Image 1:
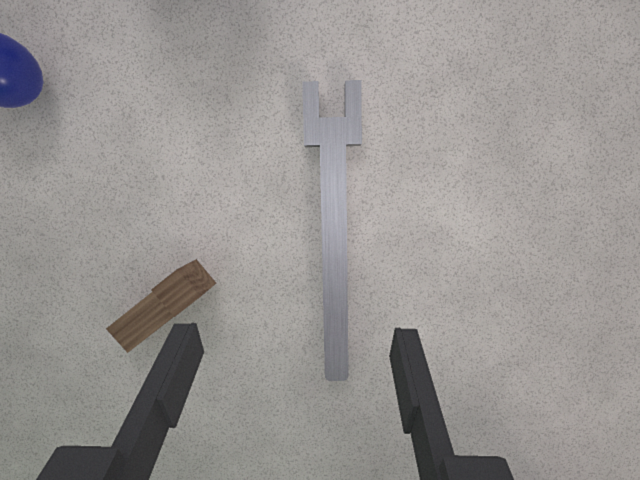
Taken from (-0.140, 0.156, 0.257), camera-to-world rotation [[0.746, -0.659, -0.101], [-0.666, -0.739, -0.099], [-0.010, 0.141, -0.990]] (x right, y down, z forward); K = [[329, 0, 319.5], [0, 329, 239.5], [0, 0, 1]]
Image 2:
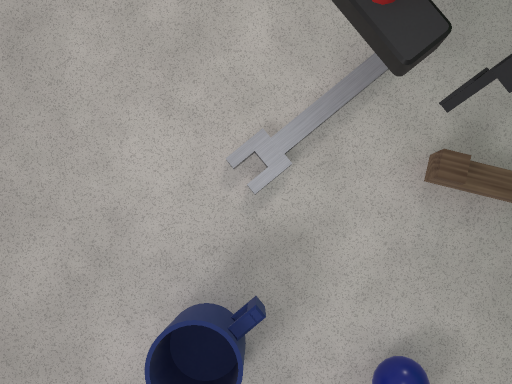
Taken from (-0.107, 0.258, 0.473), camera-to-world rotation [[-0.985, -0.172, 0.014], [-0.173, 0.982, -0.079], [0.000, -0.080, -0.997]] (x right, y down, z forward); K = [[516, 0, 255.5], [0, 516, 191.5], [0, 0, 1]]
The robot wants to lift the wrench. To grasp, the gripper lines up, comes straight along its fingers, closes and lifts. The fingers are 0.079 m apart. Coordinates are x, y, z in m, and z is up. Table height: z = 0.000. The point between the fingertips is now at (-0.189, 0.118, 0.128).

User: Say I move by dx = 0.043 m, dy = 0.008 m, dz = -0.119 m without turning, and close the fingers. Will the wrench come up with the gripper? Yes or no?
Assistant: Yes
